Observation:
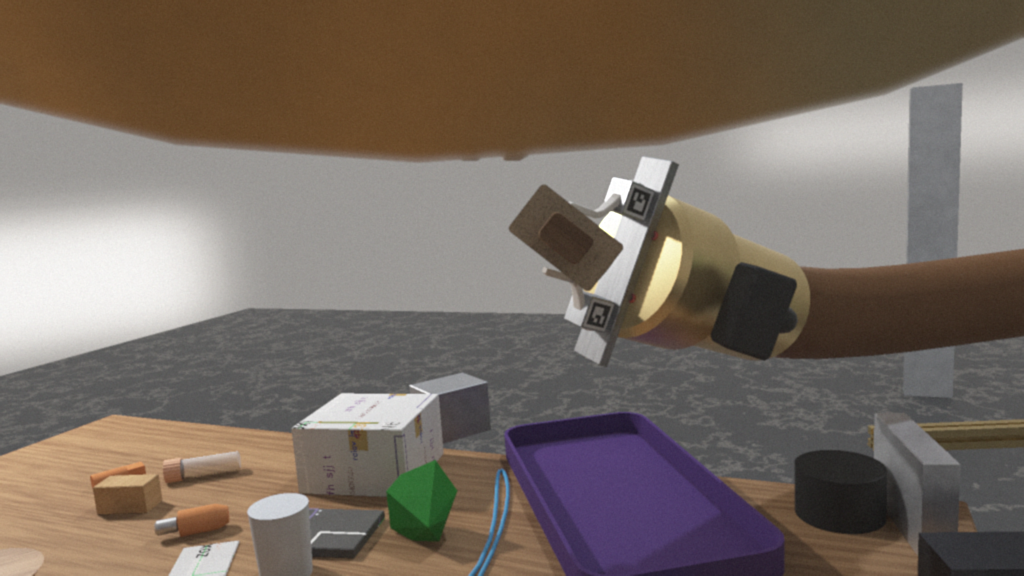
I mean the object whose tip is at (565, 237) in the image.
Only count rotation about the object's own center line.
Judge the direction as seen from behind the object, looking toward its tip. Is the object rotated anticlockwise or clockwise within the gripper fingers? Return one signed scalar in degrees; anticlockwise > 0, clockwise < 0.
+19.0
